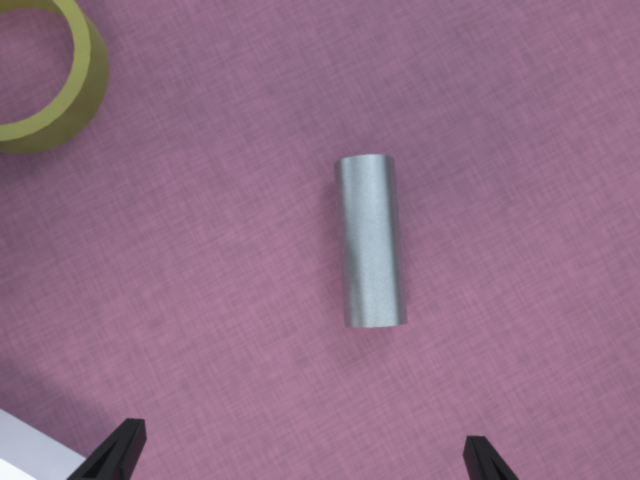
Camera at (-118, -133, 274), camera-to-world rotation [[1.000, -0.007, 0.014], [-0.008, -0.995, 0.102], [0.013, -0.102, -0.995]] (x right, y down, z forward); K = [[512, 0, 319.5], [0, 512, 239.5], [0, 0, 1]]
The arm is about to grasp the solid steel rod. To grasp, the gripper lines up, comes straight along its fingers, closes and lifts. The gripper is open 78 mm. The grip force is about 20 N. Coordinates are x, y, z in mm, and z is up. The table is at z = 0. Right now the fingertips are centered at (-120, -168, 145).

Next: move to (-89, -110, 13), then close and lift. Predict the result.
It's held firmly, and lifts cleanly.

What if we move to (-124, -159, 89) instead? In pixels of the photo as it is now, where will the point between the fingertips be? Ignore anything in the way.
(295, 366)

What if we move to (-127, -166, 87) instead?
(289, 386)
